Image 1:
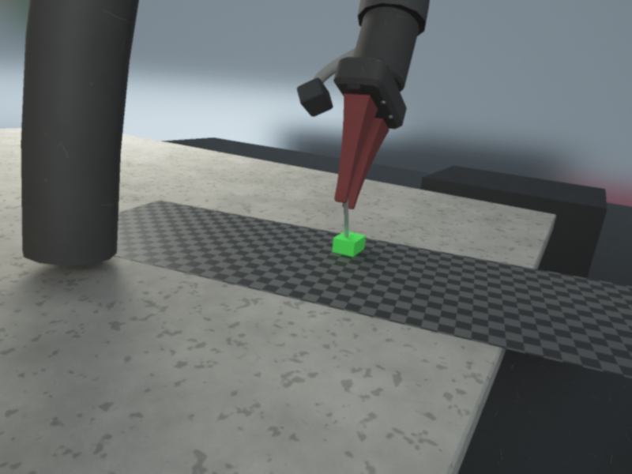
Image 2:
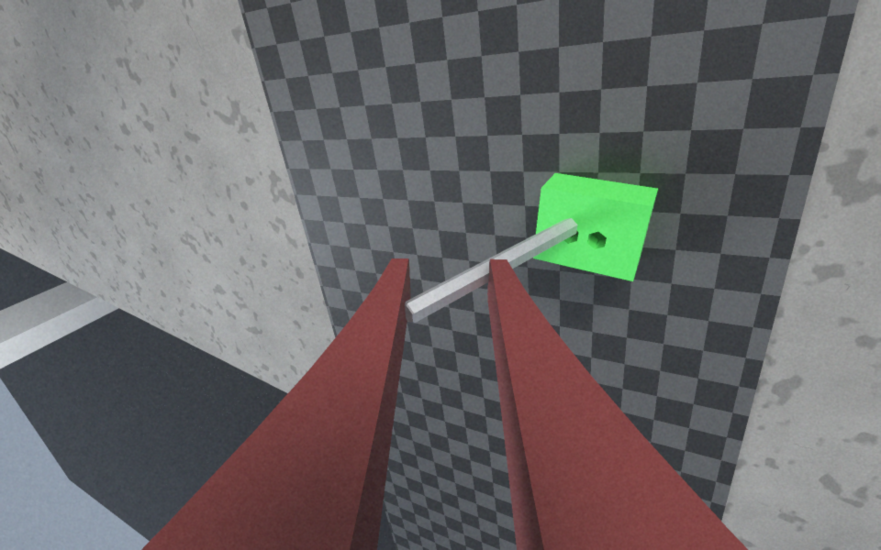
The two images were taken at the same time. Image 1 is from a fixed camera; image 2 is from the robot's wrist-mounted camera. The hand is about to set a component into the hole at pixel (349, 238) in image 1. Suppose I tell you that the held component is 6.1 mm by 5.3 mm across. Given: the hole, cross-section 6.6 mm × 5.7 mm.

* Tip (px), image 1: (346, 236)
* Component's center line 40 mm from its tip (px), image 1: (346, 208)
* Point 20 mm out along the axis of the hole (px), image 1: (350, 221)
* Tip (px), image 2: (570, 225)
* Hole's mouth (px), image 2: (569, 234)
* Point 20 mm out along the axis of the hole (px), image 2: (552, 261)
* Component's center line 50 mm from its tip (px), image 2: (455, 287)
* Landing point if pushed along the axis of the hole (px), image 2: (571, 224)
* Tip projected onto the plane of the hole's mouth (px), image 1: (346, 237)
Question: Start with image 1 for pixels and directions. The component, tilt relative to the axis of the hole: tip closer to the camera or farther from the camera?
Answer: Farther
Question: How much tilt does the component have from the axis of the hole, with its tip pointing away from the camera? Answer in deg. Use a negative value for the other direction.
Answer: 22
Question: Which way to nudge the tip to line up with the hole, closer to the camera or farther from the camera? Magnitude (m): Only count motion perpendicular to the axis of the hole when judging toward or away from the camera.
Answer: Closer, 0.0017 m
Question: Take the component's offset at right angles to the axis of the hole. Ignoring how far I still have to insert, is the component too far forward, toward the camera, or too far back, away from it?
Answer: It's too far back.
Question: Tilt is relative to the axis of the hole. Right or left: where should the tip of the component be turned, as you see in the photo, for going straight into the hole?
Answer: left
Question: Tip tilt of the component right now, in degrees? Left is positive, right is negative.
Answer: -5°
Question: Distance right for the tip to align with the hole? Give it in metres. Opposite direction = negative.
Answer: 0.0035
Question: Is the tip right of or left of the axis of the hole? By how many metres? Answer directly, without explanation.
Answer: Left, 0.0035 m
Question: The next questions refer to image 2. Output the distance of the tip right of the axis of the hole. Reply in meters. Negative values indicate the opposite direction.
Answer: 0.0003
